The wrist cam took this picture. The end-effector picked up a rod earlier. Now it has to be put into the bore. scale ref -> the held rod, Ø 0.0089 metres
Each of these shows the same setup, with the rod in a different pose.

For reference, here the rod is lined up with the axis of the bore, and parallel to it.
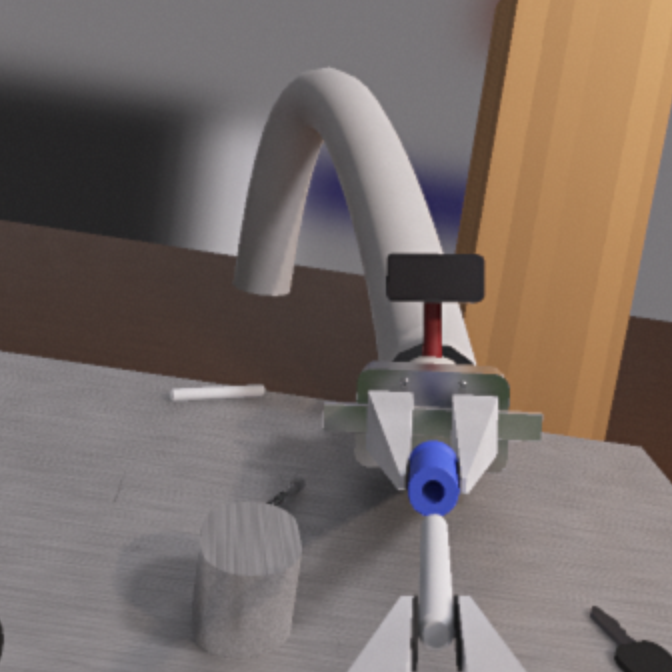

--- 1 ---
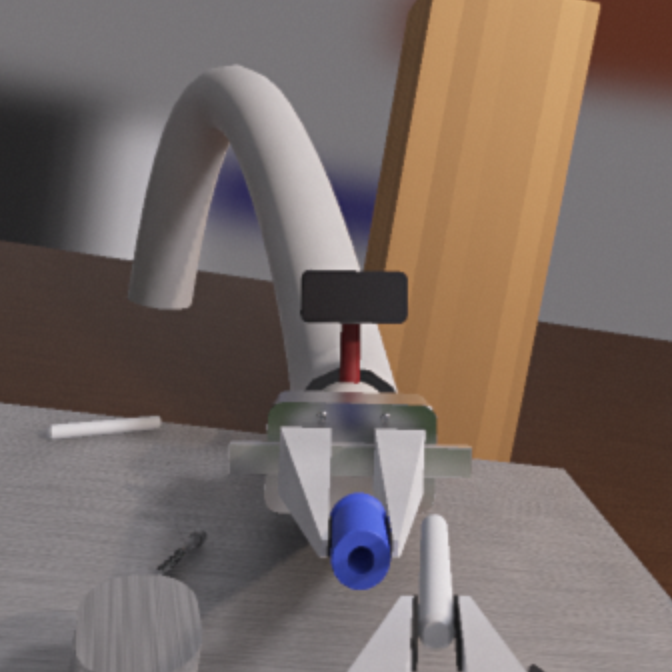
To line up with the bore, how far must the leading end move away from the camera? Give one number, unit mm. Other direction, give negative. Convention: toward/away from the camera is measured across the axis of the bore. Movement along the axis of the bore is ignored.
4.7

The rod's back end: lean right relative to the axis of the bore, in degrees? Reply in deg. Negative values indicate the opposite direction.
-8

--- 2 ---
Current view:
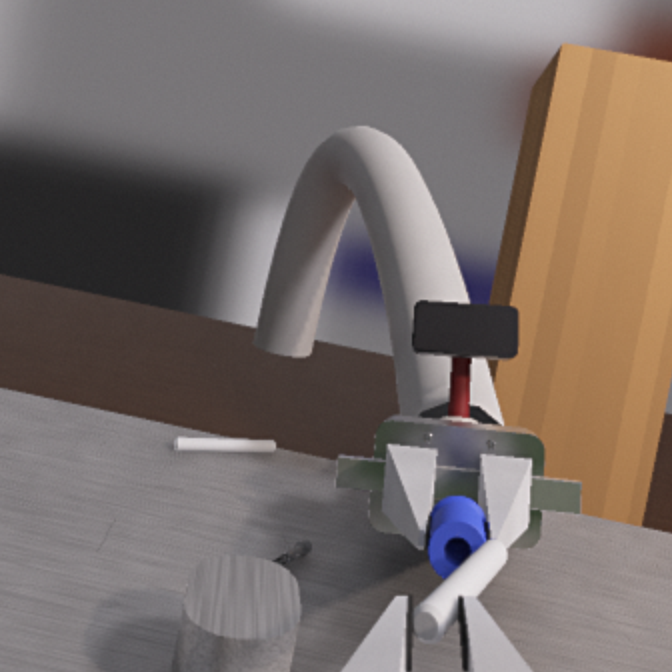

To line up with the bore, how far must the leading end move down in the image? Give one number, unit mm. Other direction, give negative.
0.3

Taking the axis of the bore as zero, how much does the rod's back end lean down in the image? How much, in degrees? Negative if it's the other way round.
0

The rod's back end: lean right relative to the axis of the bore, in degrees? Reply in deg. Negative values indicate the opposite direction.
-17

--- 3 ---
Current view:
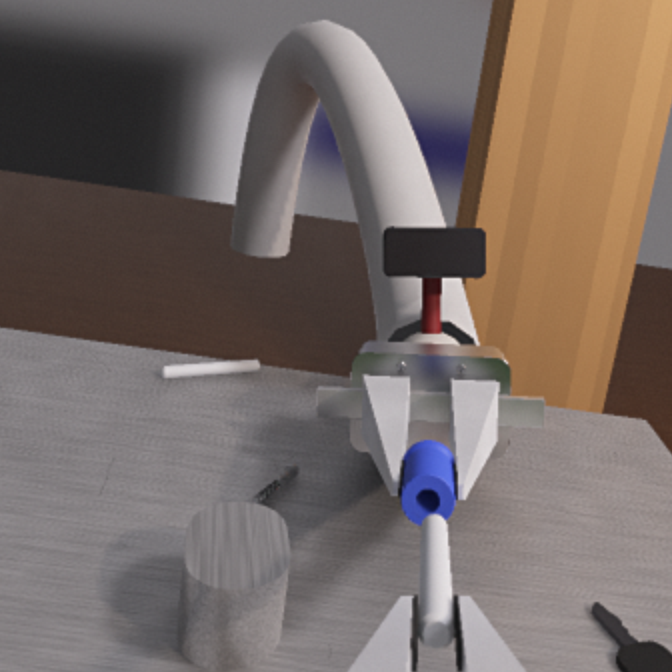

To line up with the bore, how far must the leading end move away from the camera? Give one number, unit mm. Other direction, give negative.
0.4

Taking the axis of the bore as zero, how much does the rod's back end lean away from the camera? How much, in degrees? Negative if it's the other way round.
-5

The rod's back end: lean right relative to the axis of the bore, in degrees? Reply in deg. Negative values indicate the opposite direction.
0

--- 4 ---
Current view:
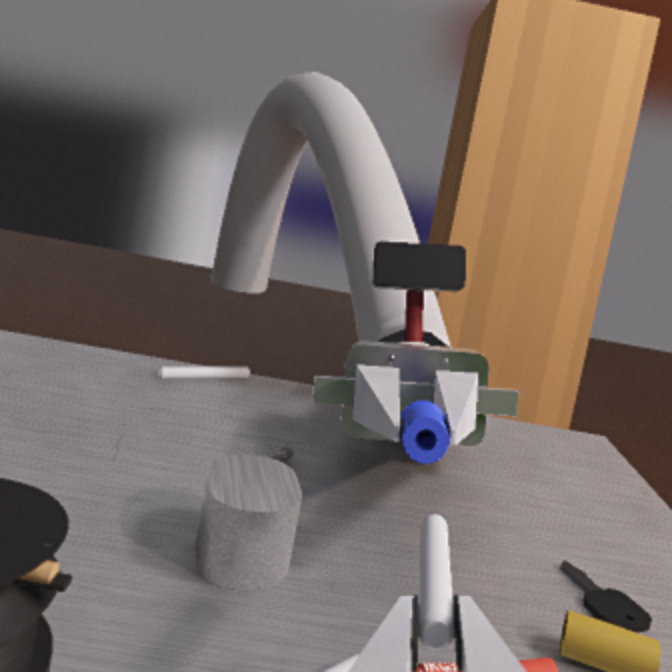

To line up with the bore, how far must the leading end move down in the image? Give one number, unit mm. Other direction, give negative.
-16.0

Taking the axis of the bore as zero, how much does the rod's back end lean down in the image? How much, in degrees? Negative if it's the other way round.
2

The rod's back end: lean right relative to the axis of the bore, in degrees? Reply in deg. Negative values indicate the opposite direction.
-3

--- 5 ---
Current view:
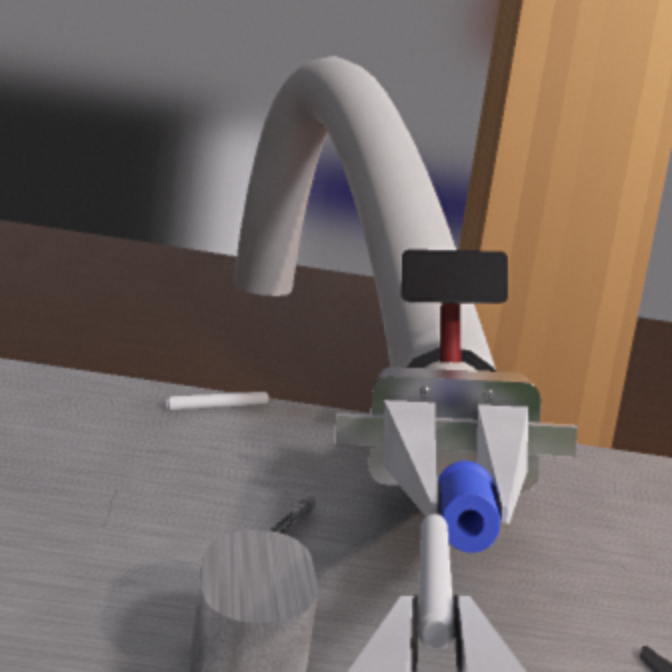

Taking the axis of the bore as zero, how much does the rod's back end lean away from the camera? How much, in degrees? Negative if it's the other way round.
0

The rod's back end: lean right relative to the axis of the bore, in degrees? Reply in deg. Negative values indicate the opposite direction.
0
